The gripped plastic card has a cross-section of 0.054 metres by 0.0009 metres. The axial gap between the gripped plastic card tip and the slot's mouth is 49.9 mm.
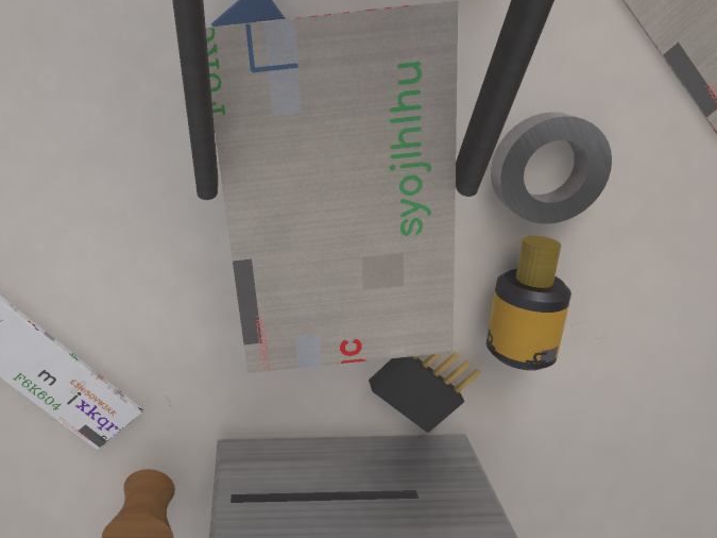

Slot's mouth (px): (324, 496)
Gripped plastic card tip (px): (349, 362)
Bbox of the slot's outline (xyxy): [230, 490, 418, 502]
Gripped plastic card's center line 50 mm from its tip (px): (338, 179)
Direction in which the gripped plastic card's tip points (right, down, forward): [0.10, 0.93, 0.35]
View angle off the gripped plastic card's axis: 56°
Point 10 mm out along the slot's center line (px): (325, 470)
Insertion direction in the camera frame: [0.01, 0.93, 0.36]
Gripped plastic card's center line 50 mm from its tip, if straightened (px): (359, 178)
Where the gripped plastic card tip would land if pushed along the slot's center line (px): (342, 506)
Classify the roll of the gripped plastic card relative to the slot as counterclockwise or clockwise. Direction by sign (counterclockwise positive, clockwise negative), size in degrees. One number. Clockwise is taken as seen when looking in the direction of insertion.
0
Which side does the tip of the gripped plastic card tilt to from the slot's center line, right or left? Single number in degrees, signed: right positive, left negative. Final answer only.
5
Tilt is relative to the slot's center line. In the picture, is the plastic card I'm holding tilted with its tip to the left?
No
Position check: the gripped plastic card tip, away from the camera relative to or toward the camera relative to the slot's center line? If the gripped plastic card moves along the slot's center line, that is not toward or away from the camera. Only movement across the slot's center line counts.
Toward
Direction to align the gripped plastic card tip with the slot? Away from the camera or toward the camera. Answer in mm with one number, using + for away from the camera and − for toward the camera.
3
